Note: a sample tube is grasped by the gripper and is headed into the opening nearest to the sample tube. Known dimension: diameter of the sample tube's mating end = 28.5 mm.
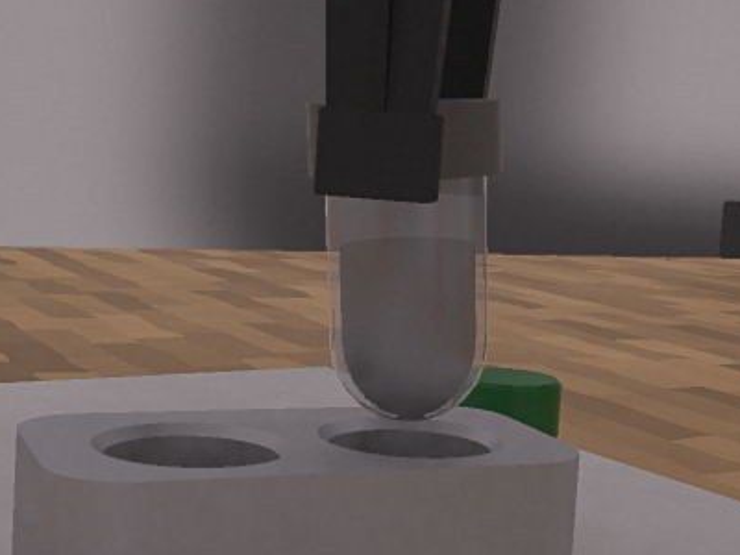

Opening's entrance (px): (410, 436)
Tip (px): (410, 418)
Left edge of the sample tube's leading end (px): (395, 418)
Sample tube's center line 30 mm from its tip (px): (407, 254)
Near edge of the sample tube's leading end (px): (410, 422)
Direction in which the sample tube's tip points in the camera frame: [0.02, 0.99, 0.14]
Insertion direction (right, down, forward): [-0.07, 0.99, 0.09]
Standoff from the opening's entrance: 3.3 mm
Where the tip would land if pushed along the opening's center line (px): (409, 436)
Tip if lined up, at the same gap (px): (411, 418)
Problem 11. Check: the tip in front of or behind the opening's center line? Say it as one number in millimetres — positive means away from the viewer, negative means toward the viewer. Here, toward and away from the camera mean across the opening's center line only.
0.0
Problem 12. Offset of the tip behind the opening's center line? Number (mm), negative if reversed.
0.0
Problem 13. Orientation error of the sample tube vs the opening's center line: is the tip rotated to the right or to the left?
Right
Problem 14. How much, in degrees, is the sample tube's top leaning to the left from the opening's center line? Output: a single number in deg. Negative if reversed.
5
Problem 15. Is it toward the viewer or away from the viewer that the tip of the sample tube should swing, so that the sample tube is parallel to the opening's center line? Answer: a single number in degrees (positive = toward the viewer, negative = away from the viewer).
3
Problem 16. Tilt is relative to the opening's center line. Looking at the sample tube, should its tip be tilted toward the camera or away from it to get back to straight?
toward
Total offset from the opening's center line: 0.2 mm
